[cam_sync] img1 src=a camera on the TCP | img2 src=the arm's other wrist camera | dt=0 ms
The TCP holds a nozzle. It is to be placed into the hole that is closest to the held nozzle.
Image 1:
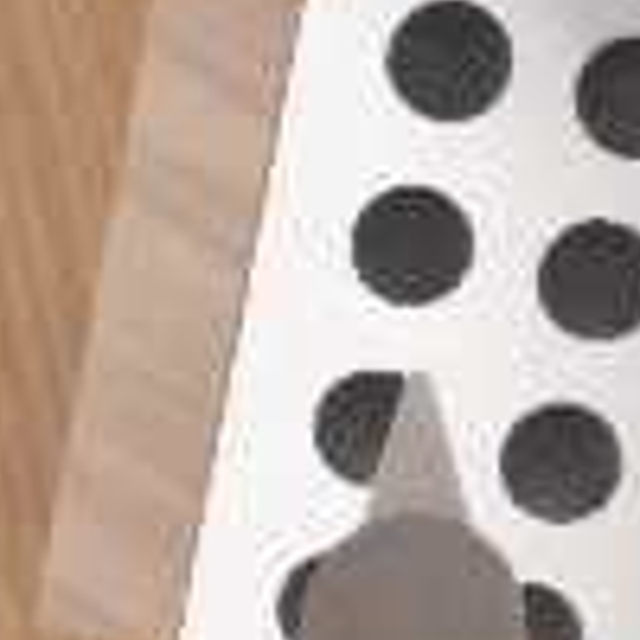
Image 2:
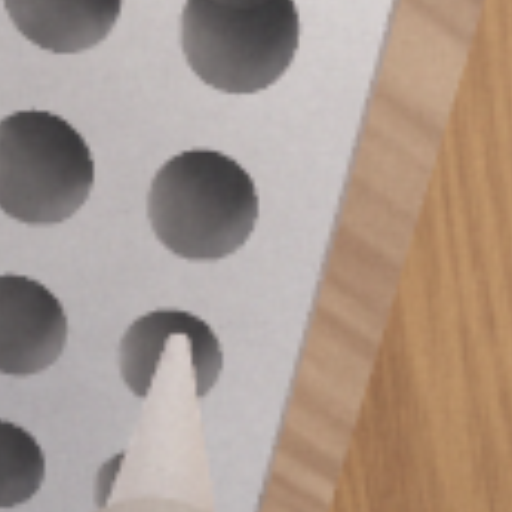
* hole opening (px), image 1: (411, 246)
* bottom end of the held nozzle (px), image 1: (420, 378)
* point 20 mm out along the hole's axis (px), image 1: (408, 308)
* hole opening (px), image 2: (202, 206)
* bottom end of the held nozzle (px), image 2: (178, 342)
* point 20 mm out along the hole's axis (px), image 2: (197, 268)
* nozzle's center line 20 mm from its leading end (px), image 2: (168, 437)
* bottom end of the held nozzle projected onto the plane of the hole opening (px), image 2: (191, 207)
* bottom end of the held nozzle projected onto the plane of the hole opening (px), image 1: (424, 244)
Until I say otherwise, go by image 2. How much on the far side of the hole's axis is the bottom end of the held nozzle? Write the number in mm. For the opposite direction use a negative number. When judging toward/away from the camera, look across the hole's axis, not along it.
0.3
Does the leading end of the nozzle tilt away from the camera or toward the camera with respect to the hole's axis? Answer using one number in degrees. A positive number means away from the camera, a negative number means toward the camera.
0.1
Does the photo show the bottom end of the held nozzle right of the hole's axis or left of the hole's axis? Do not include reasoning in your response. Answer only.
left
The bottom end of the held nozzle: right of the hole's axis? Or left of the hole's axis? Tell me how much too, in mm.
1.3 mm left
